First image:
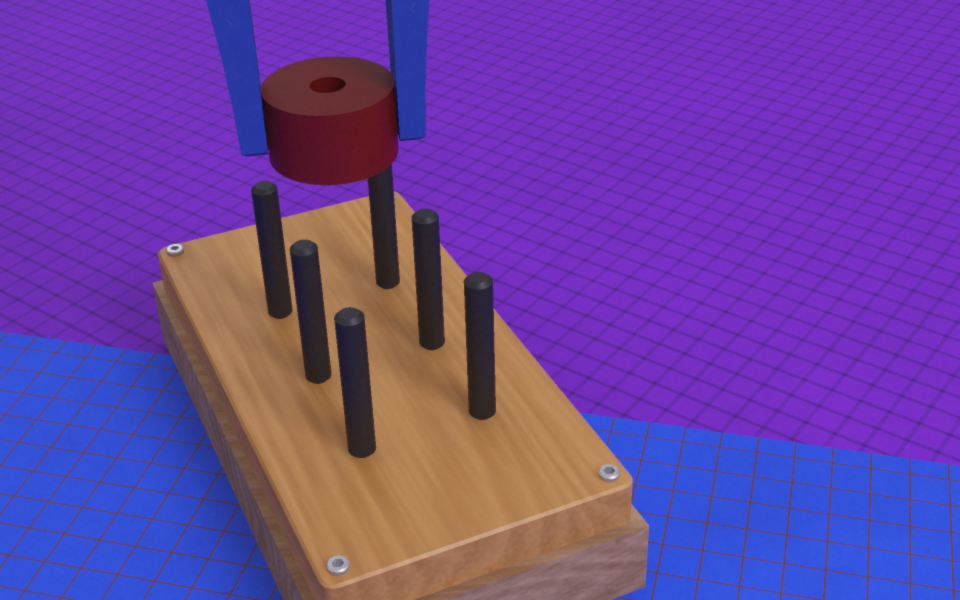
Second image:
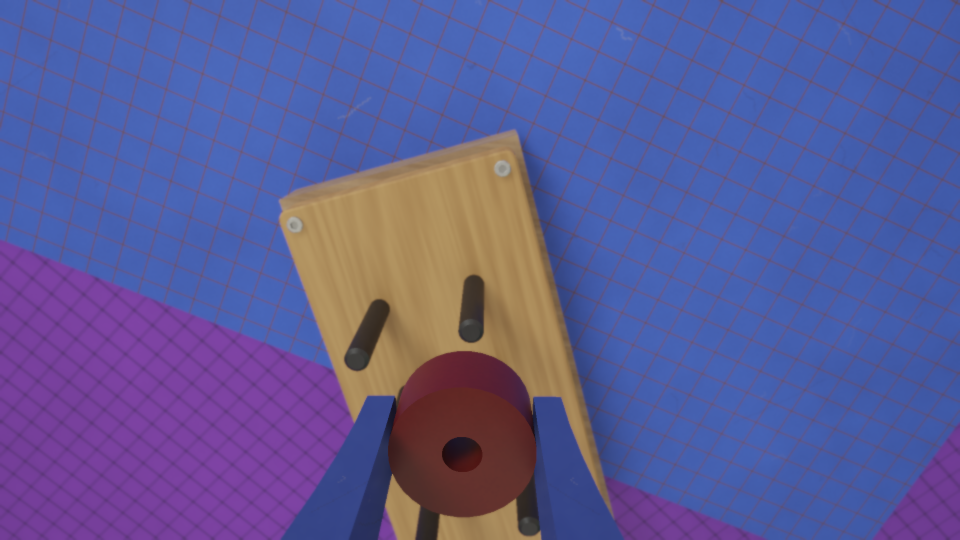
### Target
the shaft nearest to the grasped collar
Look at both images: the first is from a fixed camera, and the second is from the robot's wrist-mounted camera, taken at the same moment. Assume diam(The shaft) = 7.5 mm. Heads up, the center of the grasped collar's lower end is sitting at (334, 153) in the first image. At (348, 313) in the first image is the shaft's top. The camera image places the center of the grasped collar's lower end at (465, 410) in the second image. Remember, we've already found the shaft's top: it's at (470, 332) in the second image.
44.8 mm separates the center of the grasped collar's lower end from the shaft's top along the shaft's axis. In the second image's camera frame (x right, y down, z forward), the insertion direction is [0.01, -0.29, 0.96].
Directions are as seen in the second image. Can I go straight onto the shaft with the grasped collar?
Yes. It's lined up and straight, so slide it straight on.
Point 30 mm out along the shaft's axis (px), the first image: (338, 209)
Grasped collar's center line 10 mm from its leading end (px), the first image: (330, 114)
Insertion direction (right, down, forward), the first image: [0.02, 0.82, 0.57]
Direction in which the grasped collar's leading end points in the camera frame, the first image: [0.02, 0.82, 0.57]
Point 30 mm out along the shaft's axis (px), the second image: (468, 380)
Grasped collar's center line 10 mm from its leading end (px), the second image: (463, 434)
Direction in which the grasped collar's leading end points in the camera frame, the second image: [0.01, -0.29, 0.96]
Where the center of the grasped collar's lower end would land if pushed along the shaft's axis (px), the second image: (470, 333)
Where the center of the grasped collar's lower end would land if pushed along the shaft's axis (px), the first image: (349, 312)
